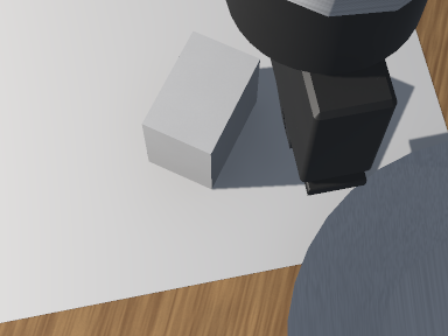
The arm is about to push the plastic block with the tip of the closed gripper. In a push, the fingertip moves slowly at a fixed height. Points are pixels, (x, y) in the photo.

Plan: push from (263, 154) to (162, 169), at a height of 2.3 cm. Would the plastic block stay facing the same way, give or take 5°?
No
